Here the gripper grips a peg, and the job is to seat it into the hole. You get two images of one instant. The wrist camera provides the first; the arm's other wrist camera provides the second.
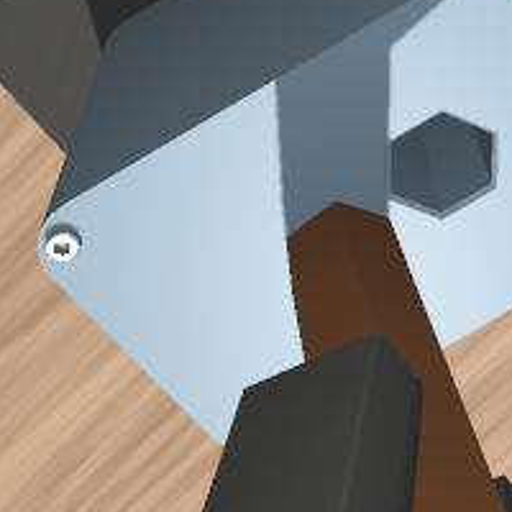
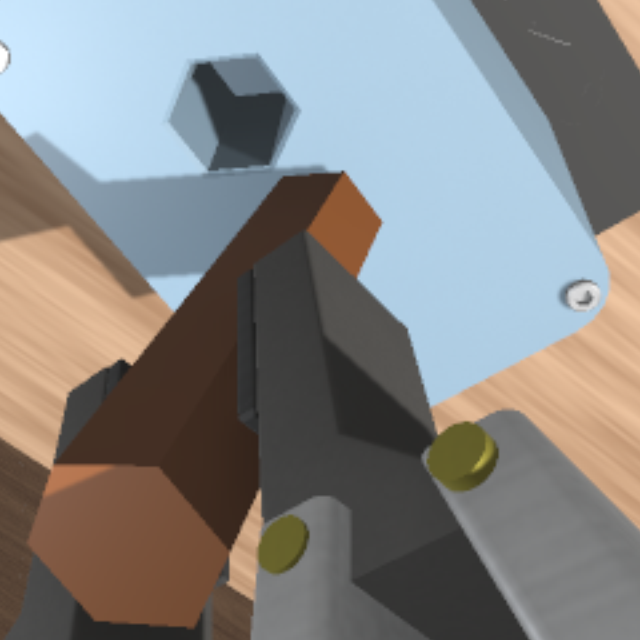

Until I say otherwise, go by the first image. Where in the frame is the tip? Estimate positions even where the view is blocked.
(340, 254)
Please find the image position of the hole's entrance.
(442, 165)
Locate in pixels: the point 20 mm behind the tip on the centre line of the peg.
(361, 327)
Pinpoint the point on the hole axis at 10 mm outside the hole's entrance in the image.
(451, 203)
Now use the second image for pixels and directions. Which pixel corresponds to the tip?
(320, 226)
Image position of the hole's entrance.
(230, 117)
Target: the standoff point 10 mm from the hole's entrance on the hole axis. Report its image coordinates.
(221, 140)
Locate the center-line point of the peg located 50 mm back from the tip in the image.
(227, 378)
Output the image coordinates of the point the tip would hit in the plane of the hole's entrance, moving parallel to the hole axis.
(321, 214)
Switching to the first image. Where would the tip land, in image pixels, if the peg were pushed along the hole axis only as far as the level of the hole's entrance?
(339, 237)
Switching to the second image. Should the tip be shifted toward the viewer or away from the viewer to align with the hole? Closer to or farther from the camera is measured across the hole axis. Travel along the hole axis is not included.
toward
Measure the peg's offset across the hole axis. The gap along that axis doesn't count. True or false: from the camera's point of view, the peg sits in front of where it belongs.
False
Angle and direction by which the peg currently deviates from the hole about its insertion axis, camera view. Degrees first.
3° counterclockwise
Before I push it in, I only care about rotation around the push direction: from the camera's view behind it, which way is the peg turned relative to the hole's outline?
Counterclockwise
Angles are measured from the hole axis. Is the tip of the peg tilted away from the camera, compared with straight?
Yes
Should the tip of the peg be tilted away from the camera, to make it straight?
No
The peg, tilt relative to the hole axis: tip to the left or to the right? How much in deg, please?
right, 10°
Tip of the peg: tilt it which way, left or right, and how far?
10° to the left
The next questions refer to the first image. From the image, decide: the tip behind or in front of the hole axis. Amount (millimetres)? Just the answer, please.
behind, 9.9 mm
